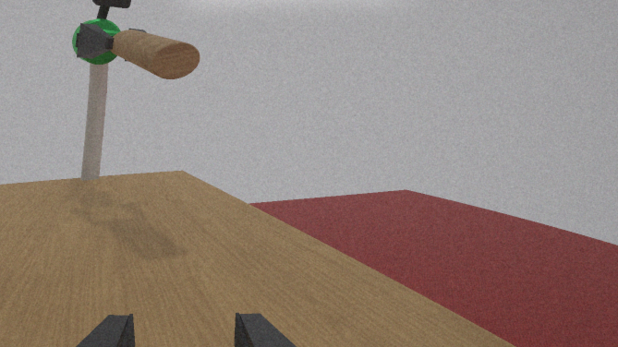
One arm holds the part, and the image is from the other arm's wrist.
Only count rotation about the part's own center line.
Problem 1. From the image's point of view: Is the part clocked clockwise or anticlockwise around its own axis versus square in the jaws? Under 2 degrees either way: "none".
anticlockwise

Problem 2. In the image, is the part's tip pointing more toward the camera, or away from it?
toward

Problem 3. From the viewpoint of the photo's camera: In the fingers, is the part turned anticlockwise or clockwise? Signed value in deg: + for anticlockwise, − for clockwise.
19.0
